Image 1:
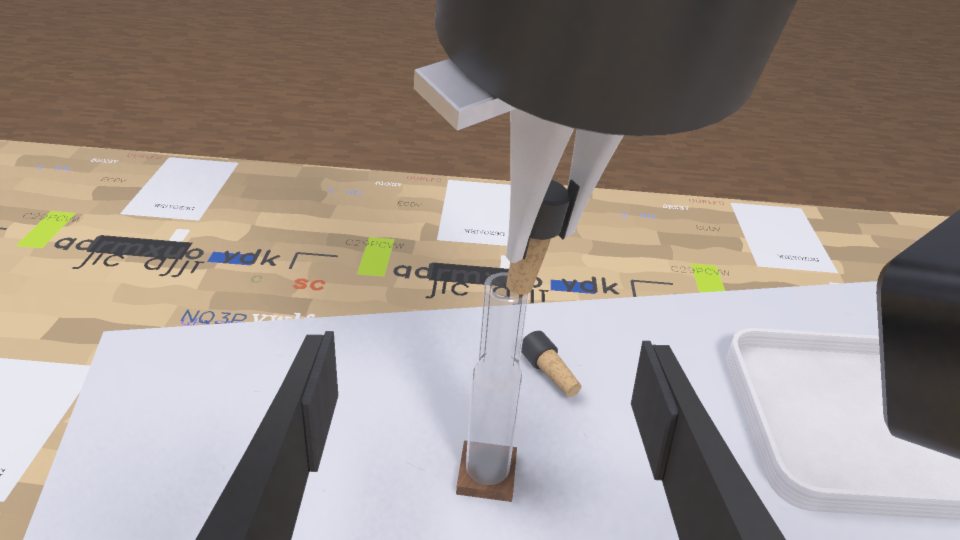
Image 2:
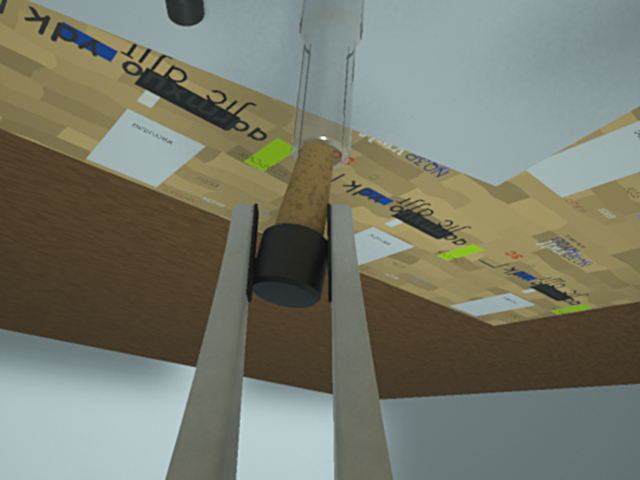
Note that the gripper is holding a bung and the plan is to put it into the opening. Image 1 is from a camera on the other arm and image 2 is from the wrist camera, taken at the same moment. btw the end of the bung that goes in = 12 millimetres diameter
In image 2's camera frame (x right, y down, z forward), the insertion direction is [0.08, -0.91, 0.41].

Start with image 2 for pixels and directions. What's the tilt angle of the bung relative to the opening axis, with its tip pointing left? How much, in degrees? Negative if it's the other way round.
-6.5
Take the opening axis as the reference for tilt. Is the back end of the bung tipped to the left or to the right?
left
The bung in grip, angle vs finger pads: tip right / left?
Right
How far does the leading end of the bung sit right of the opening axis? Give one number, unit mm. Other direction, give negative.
-0.8
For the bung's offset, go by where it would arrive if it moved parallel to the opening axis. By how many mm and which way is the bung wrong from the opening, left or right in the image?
0.8 mm left
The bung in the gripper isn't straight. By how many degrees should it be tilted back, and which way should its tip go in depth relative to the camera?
2.9°, tip toward the camera
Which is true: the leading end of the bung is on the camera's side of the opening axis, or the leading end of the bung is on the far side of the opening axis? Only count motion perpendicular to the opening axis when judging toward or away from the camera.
Camera's side
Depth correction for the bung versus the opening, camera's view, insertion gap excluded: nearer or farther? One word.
farther
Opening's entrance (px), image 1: (506, 285)
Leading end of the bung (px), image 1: (519, 286)
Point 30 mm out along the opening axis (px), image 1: (514, 217)
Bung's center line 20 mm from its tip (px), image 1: (531, 240)
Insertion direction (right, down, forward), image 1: [-0.06, 0.79, 0.62]
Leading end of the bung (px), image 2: (317, 154)
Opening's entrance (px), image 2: (320, 155)
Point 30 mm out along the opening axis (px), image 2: (311, 254)
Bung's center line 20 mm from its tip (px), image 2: (302, 218)
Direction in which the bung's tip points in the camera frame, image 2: [0.19, -0.87, 0.46]
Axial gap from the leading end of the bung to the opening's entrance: 3.6 mm
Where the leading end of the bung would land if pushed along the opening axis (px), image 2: (318, 143)
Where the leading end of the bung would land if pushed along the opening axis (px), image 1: (518, 294)
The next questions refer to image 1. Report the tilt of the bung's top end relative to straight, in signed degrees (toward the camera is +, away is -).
-2.1°
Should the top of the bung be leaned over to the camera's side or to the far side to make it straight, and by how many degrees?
To the camera's side, 2.1 degrees.
